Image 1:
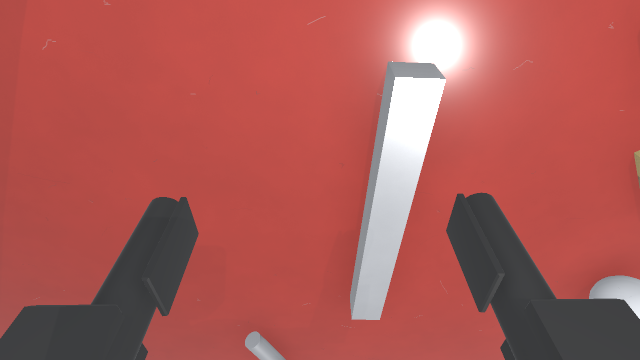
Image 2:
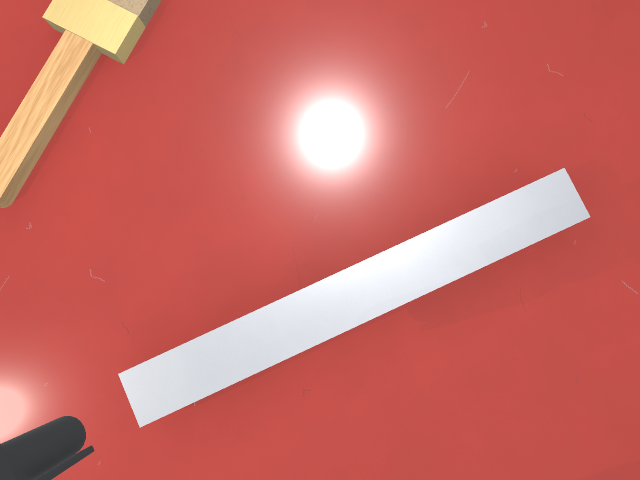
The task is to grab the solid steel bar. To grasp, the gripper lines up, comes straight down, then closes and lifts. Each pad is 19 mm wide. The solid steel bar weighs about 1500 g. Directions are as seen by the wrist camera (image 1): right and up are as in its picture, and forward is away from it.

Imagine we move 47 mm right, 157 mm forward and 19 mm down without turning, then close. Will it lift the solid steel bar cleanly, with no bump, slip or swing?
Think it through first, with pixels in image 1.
Open fingertips: [320, 218] and [433, 216]
Their height above the table: 8 mm
Way in: clear.
The fingers overlap it by 18 mm from their tips.
Width at the pads: 29 mm
Once gripped, the pads press on it head-on.
Weight: about 1500 g
Center of mass: [382, 222], 1 mm horizontally from the middle of where it's gripped
The pads can hold that.
Answer: Yes
